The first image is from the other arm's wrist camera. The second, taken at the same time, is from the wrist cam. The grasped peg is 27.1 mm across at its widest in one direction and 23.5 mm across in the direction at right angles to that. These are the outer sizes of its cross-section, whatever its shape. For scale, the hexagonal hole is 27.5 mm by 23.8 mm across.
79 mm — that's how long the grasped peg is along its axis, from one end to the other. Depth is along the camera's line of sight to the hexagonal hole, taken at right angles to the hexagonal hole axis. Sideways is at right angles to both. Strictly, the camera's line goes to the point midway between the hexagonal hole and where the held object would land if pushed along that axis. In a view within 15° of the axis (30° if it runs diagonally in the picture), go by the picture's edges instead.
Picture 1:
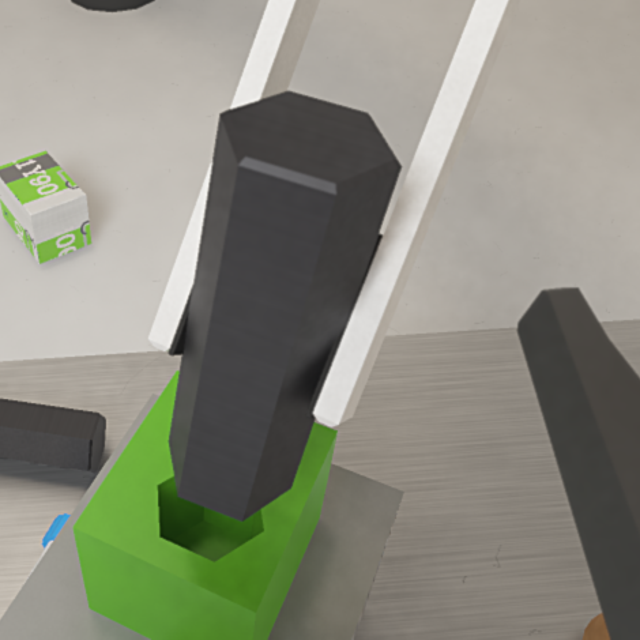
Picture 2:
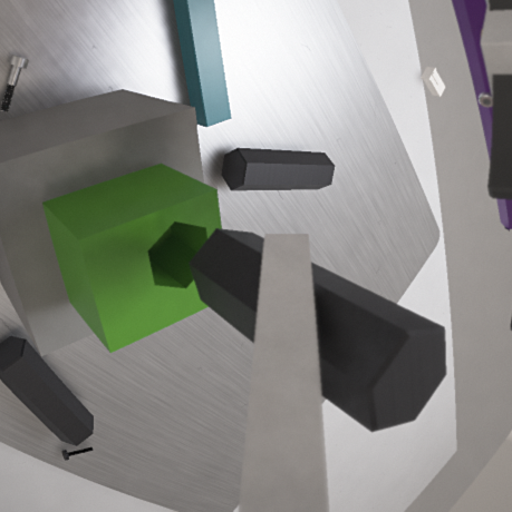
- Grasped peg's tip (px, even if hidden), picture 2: (225, 265)
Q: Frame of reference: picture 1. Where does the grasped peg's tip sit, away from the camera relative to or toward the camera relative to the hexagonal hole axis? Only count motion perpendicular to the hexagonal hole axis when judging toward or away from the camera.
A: Toward
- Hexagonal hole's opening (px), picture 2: (180, 256)
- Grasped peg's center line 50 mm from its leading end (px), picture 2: (325, 329)
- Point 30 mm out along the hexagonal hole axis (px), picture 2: (229, 290)
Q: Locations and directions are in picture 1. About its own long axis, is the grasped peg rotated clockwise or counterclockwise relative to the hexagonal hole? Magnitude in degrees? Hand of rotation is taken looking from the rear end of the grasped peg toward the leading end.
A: Counterclockwise, 5.4 deg
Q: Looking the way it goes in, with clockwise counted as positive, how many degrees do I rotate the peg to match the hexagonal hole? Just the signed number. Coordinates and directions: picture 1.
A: +5.4
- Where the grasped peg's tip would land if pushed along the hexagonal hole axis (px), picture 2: (185, 239)
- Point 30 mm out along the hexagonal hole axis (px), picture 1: (211, 430)
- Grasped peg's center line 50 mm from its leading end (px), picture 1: (272, 286)
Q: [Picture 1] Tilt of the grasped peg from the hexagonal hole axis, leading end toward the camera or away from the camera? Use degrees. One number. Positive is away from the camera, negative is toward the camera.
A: -2.7
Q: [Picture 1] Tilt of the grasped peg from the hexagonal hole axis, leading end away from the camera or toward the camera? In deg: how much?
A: Toward, 2.7 deg
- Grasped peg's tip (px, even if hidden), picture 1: (228, 467)
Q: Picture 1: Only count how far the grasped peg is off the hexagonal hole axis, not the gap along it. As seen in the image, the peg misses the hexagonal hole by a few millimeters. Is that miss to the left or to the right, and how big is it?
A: To the right, 3.7 mm
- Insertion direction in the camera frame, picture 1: [0.01, 0.70, 0.71]
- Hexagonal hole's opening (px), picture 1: (209, 507)
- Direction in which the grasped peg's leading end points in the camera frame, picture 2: [-0.56, -0.20, 0.81]
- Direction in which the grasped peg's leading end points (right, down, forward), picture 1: [-0.11, 0.73, 0.68]
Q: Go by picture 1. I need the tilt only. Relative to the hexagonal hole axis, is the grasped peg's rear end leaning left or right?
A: Right
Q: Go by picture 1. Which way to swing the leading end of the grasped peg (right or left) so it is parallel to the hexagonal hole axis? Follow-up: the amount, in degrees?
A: Right, 6.6 deg
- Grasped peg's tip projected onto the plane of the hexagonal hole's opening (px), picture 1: (224, 527)
